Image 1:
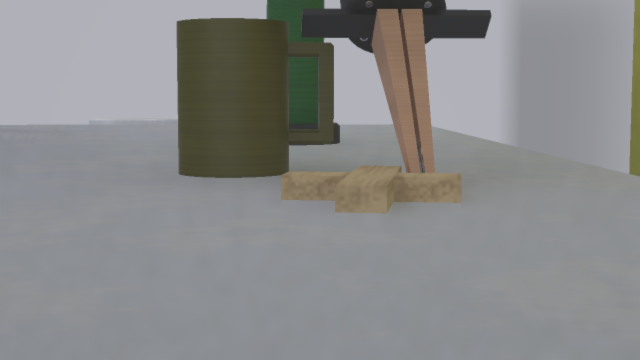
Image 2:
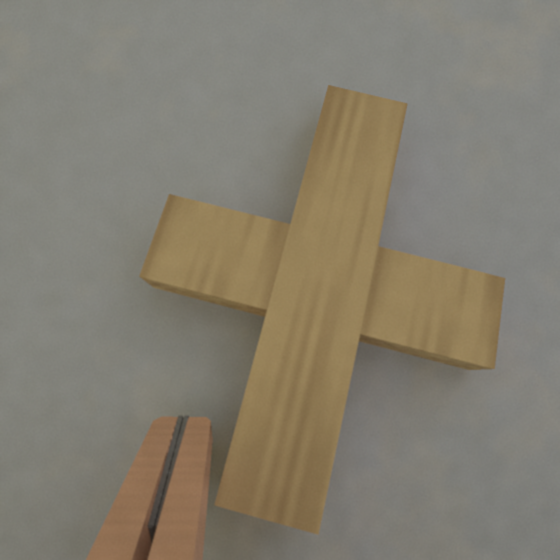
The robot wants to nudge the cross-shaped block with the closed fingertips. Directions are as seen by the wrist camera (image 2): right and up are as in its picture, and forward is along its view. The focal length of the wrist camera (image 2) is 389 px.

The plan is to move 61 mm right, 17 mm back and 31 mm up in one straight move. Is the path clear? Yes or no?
No

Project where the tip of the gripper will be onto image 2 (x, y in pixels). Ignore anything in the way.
(500, 290)

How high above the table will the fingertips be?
31 mm
